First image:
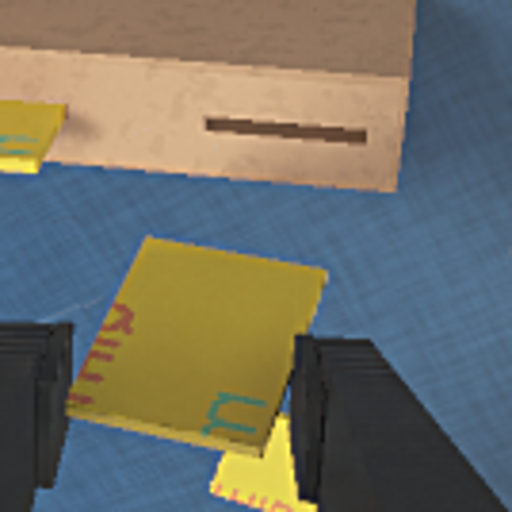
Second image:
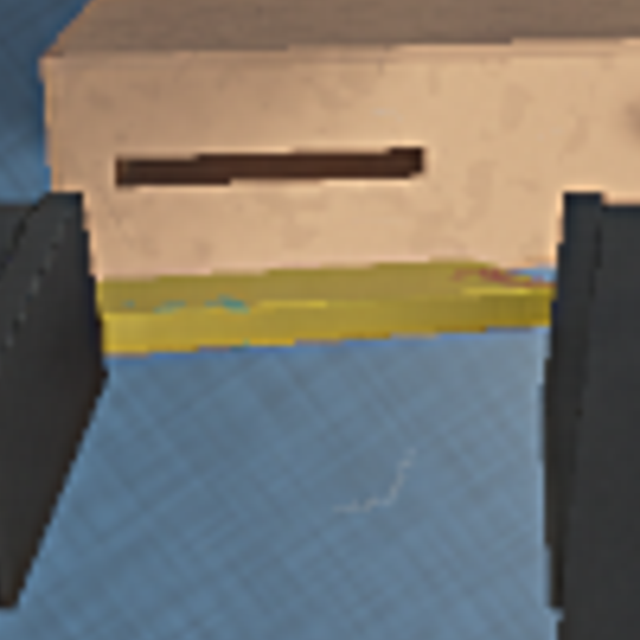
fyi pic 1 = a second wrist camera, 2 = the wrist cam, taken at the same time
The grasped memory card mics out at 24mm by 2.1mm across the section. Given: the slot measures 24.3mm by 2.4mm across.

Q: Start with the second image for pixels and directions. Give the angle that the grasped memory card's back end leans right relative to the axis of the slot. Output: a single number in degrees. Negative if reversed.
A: 7.8
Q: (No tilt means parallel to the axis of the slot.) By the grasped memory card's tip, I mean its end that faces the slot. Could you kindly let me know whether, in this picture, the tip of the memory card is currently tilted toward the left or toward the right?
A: The tip is tilted toward the left.
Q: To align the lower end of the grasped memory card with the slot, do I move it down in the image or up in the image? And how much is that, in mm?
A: Down, 0.1 mm
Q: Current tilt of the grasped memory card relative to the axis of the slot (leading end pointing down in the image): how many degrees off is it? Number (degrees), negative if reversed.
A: 10.4
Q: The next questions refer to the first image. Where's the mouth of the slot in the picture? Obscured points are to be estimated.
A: [285, 130]
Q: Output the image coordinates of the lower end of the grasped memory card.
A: [235, 258]
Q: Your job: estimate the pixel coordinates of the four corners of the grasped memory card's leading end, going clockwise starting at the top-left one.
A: [147, 235], [327, 268], [326, 281], [147, 248]
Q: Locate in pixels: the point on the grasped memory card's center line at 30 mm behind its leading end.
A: [166, 419]
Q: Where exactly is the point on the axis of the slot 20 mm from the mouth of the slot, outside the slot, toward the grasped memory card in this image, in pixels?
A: [271, 191]
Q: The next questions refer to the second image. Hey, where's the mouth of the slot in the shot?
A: [271, 167]
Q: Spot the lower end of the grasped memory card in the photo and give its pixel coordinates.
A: [284, 285]
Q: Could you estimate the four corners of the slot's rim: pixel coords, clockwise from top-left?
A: [114, 157], [425, 147], [426, 177], [116, 187]
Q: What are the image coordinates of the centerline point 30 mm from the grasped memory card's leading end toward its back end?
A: [335, 318]
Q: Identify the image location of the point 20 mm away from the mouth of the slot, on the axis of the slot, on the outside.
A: [258, 222]
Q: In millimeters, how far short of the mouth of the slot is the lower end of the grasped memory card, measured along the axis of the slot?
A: 39.2 mm
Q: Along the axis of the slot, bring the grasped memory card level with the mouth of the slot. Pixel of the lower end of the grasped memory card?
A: [304, 166]
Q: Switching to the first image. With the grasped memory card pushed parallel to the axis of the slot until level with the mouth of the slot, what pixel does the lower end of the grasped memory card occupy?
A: [267, 129]
